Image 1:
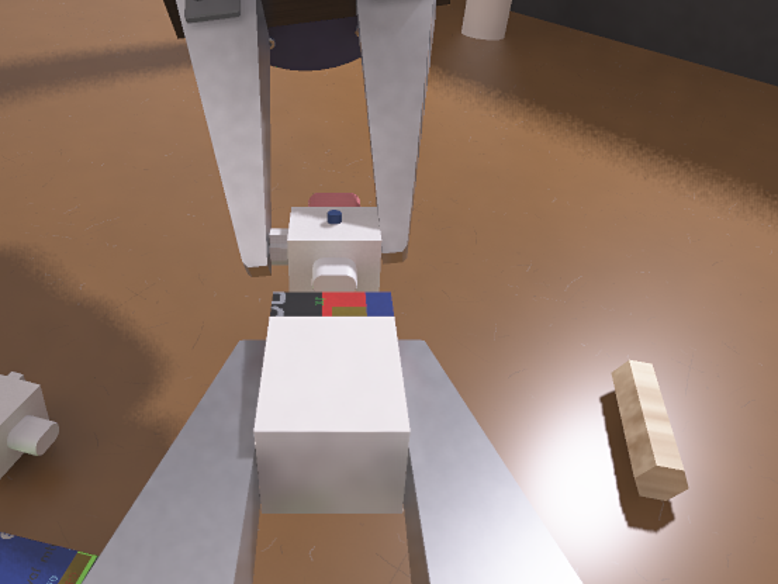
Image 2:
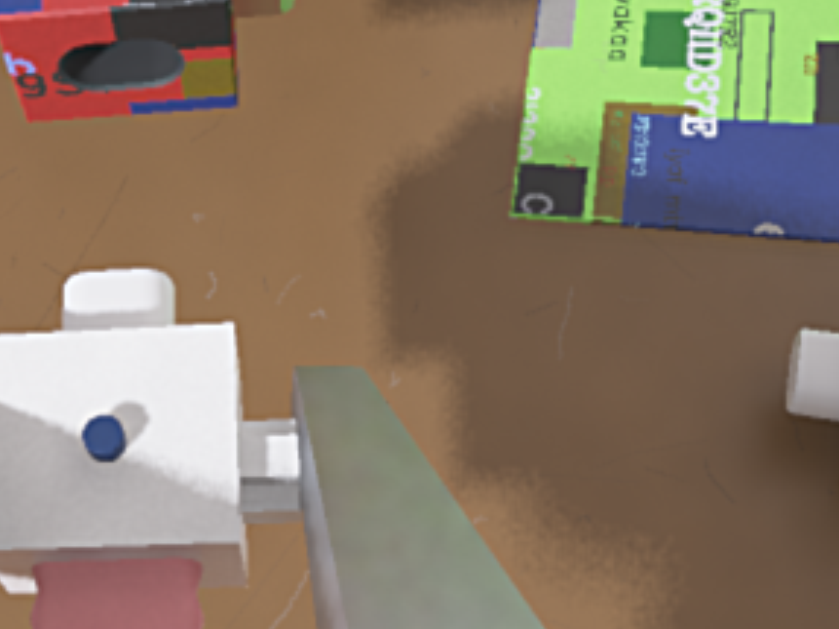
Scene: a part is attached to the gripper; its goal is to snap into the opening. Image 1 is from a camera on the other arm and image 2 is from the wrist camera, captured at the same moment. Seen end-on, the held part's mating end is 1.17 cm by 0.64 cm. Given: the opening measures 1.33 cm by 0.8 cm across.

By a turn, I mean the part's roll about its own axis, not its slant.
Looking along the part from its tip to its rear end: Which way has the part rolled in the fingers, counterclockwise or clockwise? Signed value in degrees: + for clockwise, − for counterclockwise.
7
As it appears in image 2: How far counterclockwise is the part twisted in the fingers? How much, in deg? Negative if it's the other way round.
7
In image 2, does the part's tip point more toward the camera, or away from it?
Away
